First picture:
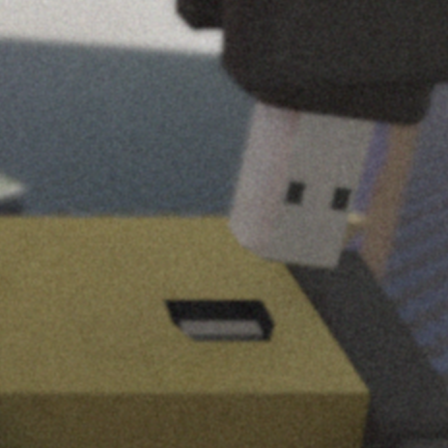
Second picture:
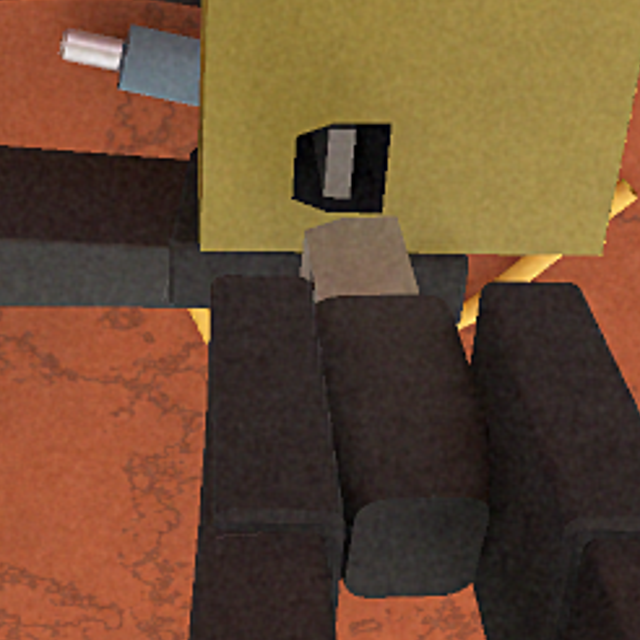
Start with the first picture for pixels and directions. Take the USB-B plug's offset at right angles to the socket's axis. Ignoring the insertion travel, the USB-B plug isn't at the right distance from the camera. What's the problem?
It's too far from the camera.
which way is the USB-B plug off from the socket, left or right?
right
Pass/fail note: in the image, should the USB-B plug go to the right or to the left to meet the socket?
To the left
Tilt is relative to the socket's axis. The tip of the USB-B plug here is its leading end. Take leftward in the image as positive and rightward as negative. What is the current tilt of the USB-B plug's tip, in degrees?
7°
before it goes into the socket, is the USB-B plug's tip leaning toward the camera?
yes
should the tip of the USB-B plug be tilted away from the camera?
yes
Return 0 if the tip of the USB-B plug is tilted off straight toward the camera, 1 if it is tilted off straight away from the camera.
0
